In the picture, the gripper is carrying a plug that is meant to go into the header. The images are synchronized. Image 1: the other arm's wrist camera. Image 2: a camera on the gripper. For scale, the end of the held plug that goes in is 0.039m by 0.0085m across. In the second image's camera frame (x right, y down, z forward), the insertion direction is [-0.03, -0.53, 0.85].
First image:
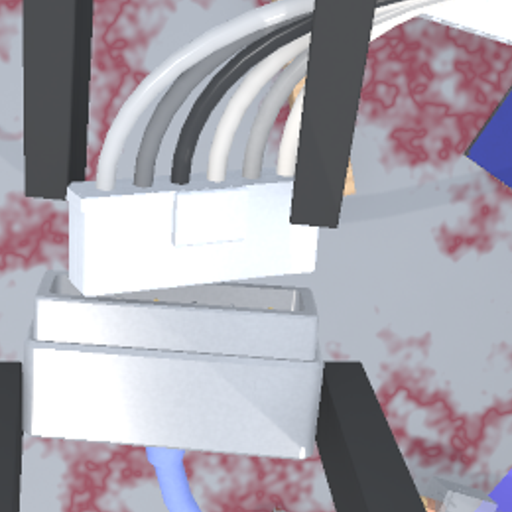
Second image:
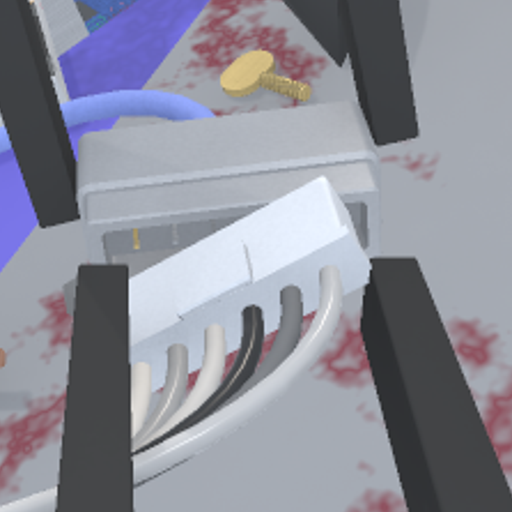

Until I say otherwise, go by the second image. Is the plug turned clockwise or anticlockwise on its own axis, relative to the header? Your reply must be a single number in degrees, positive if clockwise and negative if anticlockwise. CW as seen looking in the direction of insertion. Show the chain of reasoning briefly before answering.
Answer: Across its leading end, its midline runs from [110, 314] to [337, 194]
Matched to the header, that would run from [90, 272] to [351, 238]
So it's rolled about 25° anticlockwise
=> -25
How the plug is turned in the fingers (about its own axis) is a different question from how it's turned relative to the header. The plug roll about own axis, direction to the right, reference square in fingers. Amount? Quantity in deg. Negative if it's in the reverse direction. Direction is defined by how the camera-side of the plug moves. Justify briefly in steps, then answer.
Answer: Across its leading end, its midline runs from [110, 314] to [337, 194]
Square in the fingers, that would run from [89, 261] to [351, 249]
So it's rolled about 31° to the left
=> -31
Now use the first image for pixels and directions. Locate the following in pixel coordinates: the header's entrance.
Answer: [175, 292]
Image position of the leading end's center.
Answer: [193, 275]
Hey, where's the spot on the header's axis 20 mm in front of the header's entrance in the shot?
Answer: [184, 169]
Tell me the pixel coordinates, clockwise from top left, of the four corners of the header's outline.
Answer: [55, 273], [300, 290], [305, 311], [48, 293]
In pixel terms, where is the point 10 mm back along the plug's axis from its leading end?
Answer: [196, 214]
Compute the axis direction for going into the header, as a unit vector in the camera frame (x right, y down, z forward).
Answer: [-0.03, 0.94, 0.34]
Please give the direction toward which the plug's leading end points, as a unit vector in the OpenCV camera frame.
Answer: [-0.01, 0.94, 0.34]
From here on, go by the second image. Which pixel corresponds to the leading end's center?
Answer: [220, 255]
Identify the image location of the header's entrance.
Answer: [236, 241]
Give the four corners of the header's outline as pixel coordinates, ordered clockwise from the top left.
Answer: [101, 232], [367, 200], [368, 250], [109, 280]
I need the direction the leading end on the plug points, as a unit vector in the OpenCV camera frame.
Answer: [-0.05, -0.53, 0.85]
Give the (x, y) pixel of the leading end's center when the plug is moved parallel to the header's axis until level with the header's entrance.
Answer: [219, 243]
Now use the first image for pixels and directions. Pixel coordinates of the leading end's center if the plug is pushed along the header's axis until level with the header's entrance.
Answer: [191, 292]
